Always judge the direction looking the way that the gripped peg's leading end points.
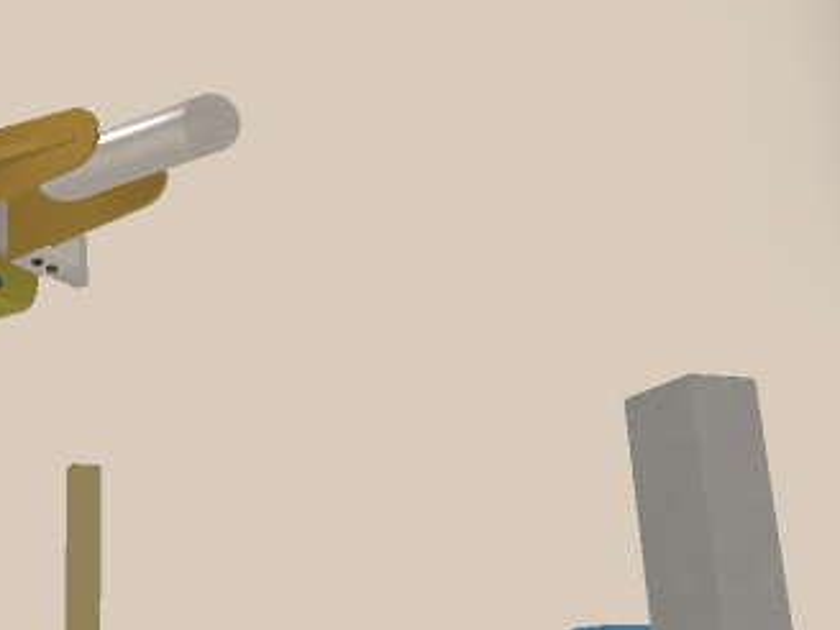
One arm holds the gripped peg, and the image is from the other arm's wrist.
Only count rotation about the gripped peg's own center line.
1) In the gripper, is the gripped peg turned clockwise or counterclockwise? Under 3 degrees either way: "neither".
Clockwise

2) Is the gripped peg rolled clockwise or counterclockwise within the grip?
Clockwise

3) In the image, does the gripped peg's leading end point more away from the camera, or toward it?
Toward
